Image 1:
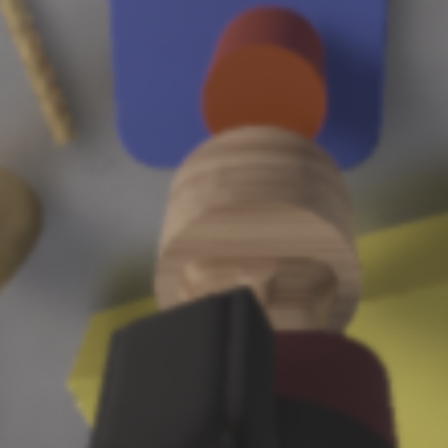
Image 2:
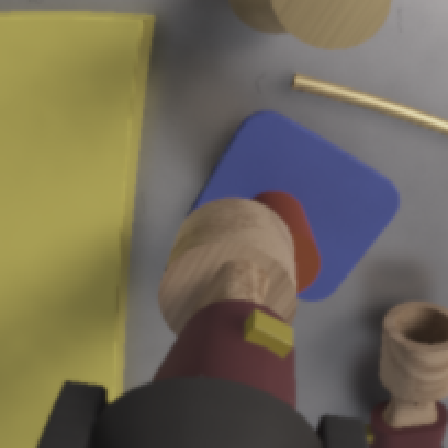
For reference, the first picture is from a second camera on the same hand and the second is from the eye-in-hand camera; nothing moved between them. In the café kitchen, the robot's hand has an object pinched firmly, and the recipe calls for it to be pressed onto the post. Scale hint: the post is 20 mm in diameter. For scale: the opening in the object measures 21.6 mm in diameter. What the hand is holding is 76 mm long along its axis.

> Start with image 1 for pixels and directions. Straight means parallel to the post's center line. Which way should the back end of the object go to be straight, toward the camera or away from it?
Toward the camera, by 5°.
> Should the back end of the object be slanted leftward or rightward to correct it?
It should be slanted leftward.
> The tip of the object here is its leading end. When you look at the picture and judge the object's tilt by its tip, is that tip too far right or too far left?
The tip is too far left.
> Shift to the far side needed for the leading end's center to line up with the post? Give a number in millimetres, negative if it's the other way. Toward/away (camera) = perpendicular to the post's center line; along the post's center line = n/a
-15.3
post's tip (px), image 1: x=263, y=104
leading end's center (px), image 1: x=259, y=207
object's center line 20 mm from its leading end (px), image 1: x=258, y=276
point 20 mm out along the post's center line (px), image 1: x=256, y=149
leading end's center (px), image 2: x=234, y=251
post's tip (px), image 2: x=283, y=265
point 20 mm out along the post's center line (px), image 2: x=293, y=307
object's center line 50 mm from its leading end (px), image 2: x=215, y=390
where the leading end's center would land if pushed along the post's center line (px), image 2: x=233, y=240
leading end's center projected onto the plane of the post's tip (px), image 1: x=261, y=191
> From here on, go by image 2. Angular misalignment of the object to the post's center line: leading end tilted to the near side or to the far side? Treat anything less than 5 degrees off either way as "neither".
neither
